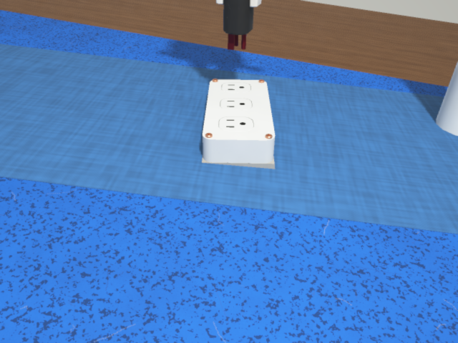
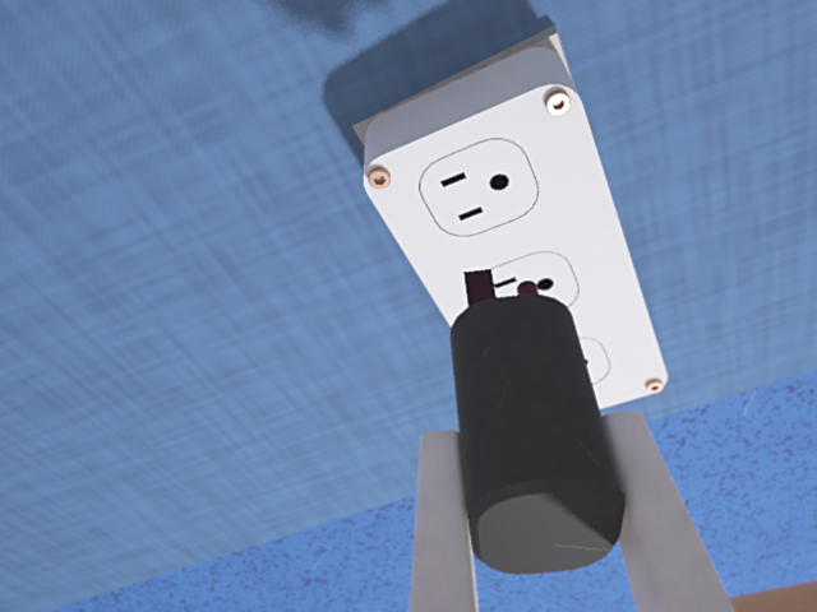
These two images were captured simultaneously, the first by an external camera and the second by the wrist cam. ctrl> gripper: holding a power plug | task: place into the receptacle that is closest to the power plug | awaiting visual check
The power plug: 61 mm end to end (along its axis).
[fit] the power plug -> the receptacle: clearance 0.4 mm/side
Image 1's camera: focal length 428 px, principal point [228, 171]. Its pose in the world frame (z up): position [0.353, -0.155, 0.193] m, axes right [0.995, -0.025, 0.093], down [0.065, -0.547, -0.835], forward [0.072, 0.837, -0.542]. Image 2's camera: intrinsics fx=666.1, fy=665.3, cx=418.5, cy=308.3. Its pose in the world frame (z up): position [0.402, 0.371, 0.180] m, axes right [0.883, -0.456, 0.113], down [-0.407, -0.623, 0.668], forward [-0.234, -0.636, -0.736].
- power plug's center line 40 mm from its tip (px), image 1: [238, 6]
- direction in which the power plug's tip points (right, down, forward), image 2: [-0.04, -0.70, 0.72]
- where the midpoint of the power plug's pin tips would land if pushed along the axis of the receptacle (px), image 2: [482, 189]
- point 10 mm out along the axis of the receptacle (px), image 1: [236, 78]
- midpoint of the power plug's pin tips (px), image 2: [501, 289]
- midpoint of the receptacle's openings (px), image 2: [479, 190]

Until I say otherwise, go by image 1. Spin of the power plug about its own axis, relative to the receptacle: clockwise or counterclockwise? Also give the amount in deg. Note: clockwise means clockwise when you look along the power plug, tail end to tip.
clockwise, 18 degrees

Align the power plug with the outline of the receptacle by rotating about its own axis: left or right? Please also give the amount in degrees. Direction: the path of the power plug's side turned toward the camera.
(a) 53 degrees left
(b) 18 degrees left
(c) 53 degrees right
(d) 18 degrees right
d
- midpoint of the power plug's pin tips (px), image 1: [237, 48]
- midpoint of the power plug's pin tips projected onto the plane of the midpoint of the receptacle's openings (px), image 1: [237, 87]

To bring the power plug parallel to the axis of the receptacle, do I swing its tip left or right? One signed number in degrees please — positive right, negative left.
0
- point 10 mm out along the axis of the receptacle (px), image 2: [483, 211]
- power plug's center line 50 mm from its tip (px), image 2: [536, 478]

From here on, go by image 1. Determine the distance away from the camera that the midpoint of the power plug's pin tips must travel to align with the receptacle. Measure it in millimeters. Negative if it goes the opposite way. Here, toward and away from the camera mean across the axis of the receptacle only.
0
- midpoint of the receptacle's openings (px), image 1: [236, 87]

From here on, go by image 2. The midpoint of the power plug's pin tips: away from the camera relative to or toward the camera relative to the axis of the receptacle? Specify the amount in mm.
0 mm

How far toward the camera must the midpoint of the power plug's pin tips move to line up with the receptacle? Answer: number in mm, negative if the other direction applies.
0
